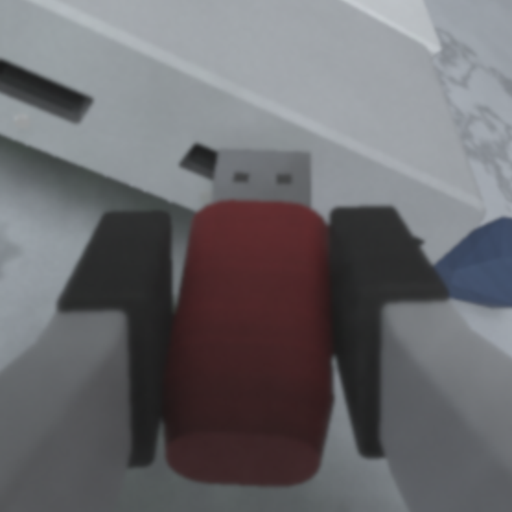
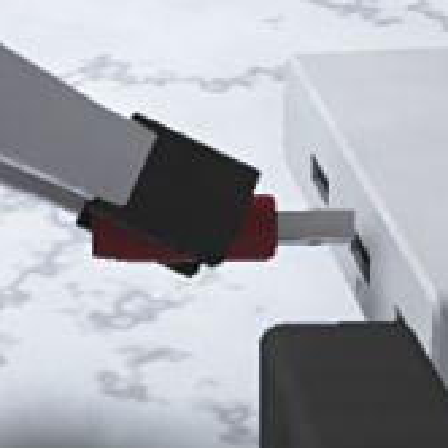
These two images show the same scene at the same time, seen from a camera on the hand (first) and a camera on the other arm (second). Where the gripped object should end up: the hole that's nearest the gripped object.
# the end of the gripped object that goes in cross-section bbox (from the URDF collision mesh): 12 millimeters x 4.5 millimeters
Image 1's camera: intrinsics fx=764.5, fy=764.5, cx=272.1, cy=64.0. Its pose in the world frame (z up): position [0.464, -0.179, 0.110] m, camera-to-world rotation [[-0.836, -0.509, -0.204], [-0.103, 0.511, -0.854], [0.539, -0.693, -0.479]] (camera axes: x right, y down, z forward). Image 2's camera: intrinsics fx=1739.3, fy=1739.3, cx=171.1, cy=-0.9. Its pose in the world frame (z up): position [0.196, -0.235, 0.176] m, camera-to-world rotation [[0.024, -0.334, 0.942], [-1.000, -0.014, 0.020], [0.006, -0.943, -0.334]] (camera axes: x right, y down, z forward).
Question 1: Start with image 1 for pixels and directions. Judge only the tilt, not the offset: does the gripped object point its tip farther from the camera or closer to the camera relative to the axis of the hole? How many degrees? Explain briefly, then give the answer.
Tip at (264, 162)
30 mm back along its center line: (250, 362)
If it were straight, that would be at (275, 373)
The difference has a component of 10.4 px closer to the camera
At about 5.82 px/mm, that's 10.4 / 5.82 = 1.8 mm
Its rear end leans asin(1.8 / 30) = 3° that way, so its tip points farther from the camera
Answer: 3° farther
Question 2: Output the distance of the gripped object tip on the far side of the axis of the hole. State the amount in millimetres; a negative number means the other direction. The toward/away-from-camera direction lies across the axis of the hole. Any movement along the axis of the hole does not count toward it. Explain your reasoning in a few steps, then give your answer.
Image 1: tip at (264, 162), hole at (226, 171)
Image 2: tip at (349, 227), hole at (359, 253)
Let g be the gap along the axis, d the offset away from image 1's camera, and s the offset to the right in image 1
s ≈ 5.1 mm
In image 1 it looks -1.1 mm out along the axis: 0.7 g + 0.72 d - 0.02 s = -1.1
In image 2 it looks 1.2 mm out along the axis: 0.97 g - 0.02 d - 0.24 s = 1.2
Solving: g = 2.4 mm, d = -3.7 mm
Answer: -3.7
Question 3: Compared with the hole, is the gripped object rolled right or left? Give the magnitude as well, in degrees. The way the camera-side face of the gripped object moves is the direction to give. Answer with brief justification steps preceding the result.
Across its tip, its midline runs from (218, 160) to (310, 164)
Matched to the hole, that would run from (225, 141) to (302, 182)
So it's rolled about 32° left
Answer: 32° left
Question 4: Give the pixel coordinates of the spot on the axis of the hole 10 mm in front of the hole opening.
(226, 227)
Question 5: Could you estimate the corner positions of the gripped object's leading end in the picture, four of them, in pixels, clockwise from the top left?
(218, 147), (311, 150), (310, 177), (219, 173)
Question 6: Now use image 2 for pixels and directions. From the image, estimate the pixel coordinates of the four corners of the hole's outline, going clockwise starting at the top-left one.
(350, 220), (370, 257), (369, 287), (348, 249)
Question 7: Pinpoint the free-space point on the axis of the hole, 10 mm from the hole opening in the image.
(297, 257)
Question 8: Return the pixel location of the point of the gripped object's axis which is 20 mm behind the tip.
(220, 228)
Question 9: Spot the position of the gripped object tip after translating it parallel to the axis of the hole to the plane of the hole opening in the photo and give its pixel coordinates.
(364, 226)
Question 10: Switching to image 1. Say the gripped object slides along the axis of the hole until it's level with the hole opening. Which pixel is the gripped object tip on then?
(264, 149)
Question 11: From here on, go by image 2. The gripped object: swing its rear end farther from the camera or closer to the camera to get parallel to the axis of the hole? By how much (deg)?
5° closer
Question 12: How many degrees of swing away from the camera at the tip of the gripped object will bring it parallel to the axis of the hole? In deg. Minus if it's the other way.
5
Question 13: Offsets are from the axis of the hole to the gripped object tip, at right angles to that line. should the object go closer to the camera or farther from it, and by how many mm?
farther from the camera, 4.8 mm
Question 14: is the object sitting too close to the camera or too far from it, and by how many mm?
too close to the camera, 4.8 mm
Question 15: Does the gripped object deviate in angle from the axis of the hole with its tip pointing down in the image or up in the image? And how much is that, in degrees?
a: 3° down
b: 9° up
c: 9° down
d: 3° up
a
